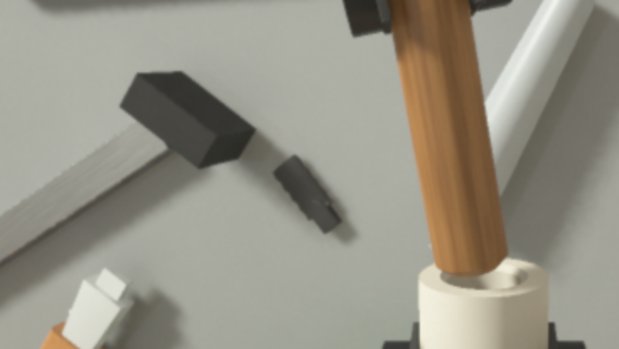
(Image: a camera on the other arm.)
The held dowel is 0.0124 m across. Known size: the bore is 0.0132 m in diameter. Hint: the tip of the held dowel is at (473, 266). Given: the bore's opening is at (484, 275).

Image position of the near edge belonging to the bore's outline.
(484, 287)
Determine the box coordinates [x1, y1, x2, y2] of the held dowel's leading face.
[446, 256, 500, 277]
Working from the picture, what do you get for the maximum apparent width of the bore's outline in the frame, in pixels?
76 px
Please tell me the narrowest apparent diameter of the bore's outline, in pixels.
23 px
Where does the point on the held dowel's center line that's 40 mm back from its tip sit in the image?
(431, 23)
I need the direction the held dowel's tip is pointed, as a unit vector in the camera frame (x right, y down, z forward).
[0.16, 0.95, 0.26]
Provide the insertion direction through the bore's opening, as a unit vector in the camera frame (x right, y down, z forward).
[0.00, 0.98, 0.20]
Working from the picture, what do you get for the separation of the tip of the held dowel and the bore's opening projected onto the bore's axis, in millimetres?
2.9 mm
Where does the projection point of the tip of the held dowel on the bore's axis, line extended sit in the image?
(484, 259)
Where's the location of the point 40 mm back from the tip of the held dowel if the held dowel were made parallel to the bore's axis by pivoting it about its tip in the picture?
(472, 20)
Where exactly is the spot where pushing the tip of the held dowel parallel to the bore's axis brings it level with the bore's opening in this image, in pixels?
(473, 283)
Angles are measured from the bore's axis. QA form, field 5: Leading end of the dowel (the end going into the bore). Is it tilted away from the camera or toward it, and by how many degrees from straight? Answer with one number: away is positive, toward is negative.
3°
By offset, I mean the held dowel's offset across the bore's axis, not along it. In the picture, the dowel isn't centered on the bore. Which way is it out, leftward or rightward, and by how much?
Leftward, 1.8 mm
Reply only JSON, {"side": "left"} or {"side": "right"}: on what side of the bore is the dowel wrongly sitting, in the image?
{"side": "left"}
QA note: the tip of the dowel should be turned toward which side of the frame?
Left
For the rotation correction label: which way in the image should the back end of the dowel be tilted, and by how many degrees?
Right, 9°
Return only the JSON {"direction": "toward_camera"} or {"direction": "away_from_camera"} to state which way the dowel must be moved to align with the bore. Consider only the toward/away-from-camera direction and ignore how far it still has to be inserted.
{"direction": "away_from_camera"}
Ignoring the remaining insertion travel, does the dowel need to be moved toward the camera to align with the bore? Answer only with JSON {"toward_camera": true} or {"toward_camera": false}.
{"toward_camera": false}
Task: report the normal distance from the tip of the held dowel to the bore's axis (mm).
4.7 mm
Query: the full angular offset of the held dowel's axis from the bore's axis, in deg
10 degrees
